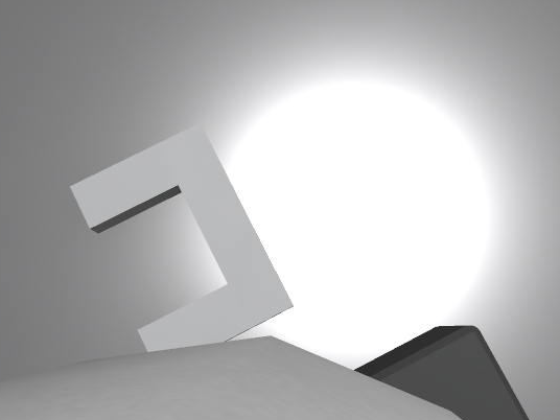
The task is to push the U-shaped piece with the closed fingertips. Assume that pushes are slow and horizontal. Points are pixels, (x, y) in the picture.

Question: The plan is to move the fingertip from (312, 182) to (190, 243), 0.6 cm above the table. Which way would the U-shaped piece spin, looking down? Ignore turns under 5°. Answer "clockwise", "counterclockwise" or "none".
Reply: none

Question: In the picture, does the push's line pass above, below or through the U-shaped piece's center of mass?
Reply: Through it

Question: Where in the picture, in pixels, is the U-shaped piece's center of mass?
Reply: (194, 241)
